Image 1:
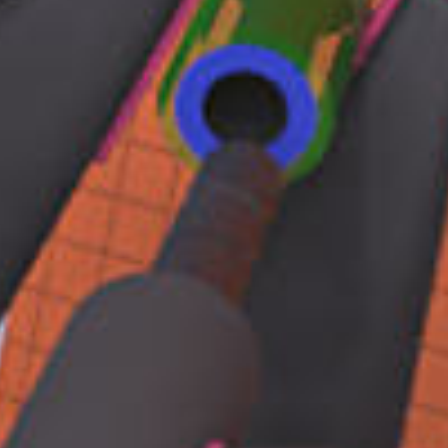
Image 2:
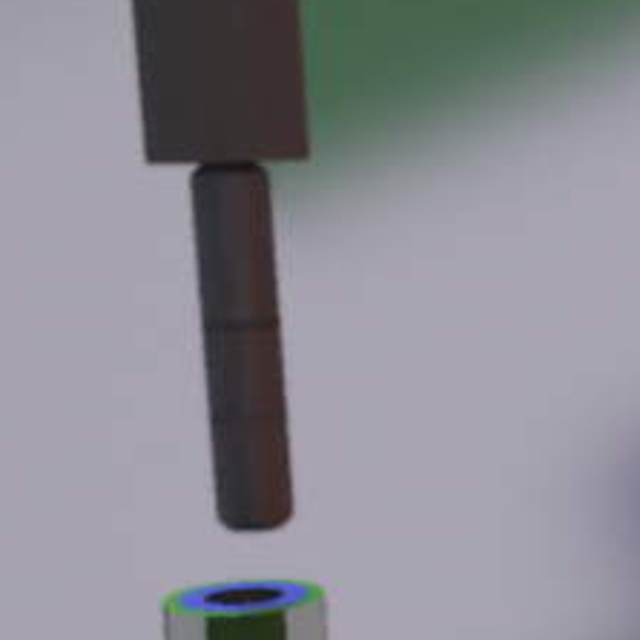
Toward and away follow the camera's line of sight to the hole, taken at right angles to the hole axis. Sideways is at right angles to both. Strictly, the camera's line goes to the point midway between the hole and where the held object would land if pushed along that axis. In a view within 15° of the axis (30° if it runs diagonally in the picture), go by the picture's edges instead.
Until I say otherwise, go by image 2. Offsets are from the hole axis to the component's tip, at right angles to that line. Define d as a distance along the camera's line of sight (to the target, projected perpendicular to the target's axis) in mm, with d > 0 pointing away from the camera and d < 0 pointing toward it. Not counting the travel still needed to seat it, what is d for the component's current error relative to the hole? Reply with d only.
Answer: -2.2

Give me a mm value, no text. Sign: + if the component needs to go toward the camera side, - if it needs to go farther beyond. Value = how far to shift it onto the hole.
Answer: -2.2

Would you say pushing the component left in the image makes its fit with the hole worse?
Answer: No
